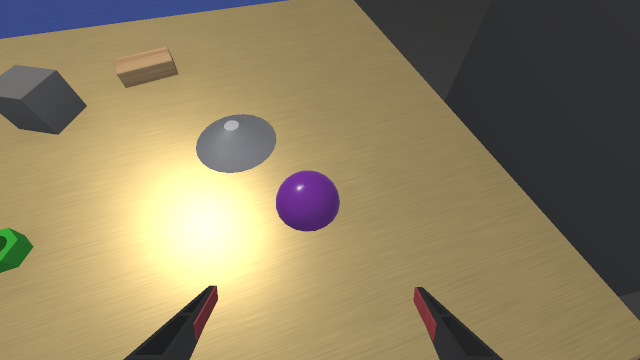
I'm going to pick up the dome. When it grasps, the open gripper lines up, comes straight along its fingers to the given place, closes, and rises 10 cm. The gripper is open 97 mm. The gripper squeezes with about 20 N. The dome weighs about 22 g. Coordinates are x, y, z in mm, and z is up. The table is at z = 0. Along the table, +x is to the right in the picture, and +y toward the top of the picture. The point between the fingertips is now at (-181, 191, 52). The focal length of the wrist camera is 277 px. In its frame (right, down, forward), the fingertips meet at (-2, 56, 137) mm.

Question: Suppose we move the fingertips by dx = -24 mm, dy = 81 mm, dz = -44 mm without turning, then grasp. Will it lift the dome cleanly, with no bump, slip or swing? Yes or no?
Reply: Yes
